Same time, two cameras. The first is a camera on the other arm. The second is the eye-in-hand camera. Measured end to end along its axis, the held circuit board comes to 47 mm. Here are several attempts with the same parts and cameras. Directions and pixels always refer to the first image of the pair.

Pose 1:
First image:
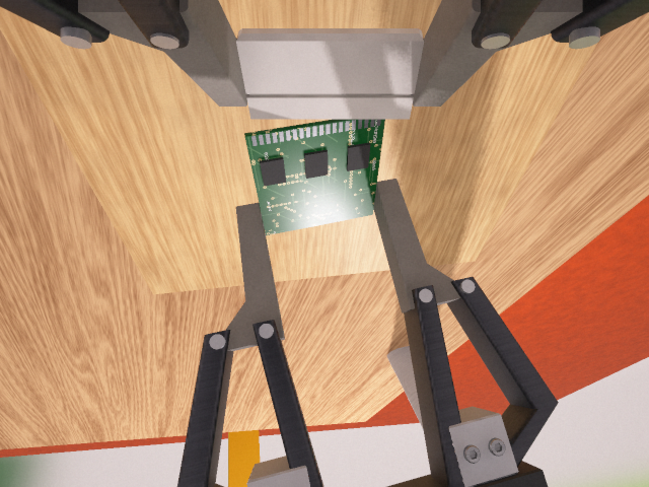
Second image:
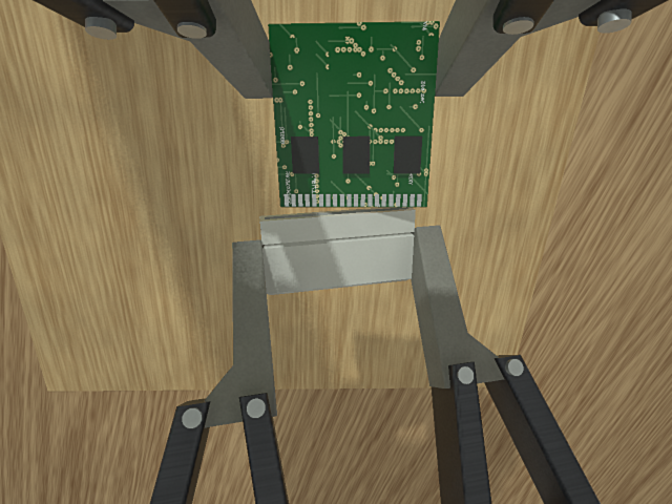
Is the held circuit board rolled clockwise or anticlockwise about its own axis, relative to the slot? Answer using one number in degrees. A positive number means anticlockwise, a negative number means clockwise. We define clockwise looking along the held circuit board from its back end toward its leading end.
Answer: -14

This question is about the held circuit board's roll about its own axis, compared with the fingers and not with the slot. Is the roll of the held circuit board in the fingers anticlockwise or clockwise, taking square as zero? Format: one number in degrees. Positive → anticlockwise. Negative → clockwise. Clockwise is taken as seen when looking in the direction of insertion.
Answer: -1

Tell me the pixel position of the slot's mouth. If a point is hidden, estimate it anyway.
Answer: (330, 113)

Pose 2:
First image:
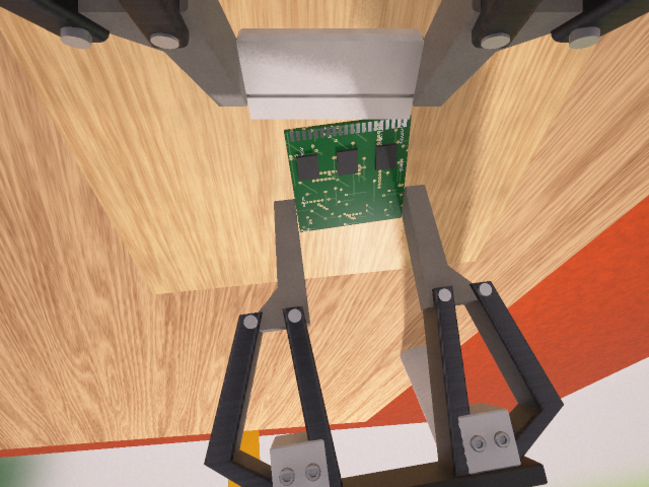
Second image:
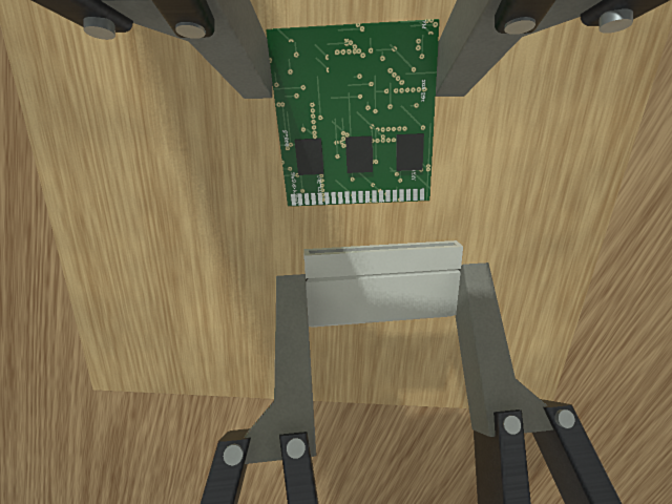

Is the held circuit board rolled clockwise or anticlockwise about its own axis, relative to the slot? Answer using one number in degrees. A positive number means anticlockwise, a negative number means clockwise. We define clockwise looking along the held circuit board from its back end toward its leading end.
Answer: -9

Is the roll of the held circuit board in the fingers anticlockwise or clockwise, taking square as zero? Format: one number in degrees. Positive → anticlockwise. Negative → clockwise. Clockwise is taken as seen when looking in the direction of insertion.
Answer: 0

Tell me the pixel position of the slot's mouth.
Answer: (330, 113)
